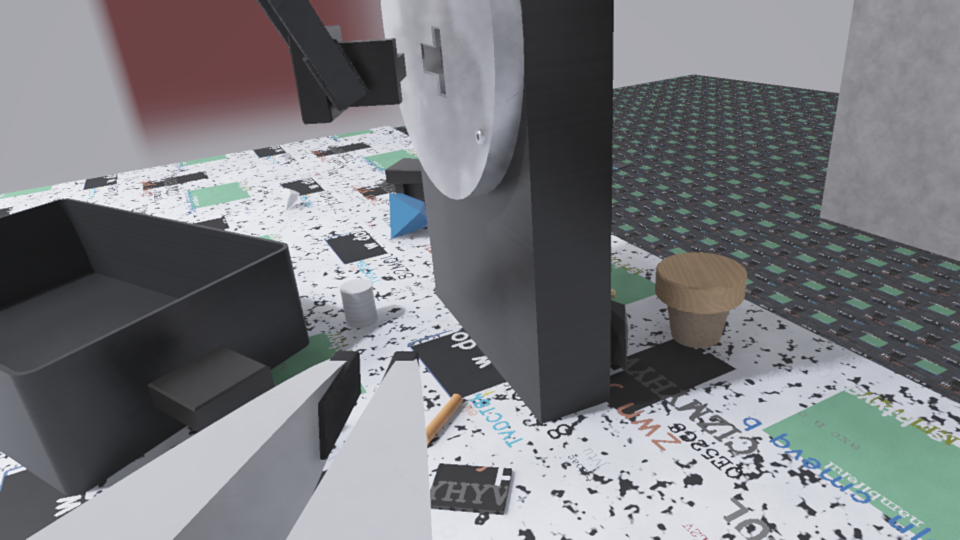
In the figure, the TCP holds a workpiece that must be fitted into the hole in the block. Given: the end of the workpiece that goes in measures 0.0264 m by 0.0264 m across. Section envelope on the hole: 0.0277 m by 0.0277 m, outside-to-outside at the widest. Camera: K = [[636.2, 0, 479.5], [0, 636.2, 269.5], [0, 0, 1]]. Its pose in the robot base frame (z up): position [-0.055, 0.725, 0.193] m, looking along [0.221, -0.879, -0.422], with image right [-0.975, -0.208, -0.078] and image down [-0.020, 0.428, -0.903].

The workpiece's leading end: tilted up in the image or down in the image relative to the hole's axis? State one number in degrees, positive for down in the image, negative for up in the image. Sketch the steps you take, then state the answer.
Leading end at [401, 68]
30 mm back along its center line: [334, 72]
If it were straight, that would be at [333, 77]
The difference has a component of 4.8 px up in the image
At about 2.42 px/mm, that's 4.8 / 2.42 = 2.0 mm
Its rear end leans asin(2.0 / 30) = 4° that way, so its leading end points down in the image
Answer: 4

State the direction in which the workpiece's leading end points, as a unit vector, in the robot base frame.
[-0.99, -0.16, -0.02]

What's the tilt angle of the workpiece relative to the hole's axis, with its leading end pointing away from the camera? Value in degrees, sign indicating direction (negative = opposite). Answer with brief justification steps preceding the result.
If it were straight, the workpiece would be seen about 75° from end-on
It's seen about 100° from end-on
Its rear end leans 100 - 75 = 25° away from the camera, so its leading end points toward the camera
Answer: -25

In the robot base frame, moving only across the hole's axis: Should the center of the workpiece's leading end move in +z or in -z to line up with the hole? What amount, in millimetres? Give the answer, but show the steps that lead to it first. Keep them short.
Move down in the image ≈ -1.6 mm, along [-0.07, 0.10, -0.99]
Move away from the camera ≈ 2.1 mm, along [0.56, -0.82, -0.12]
z: -1.6 × -0.99 + 2.1 × -0.12 = 1.3 mm
Answer: +z, 1.3 mm

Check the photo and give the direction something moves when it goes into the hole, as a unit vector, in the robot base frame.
[-0.82, -0.57, 0.00]
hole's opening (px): [432, 60]
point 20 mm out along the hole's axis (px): [389, 66]
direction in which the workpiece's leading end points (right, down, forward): [1.00, -0.04, -0.07]
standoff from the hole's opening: 15.4 mm
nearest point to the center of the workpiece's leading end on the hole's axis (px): [399, 64]
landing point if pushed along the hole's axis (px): [434, 64]
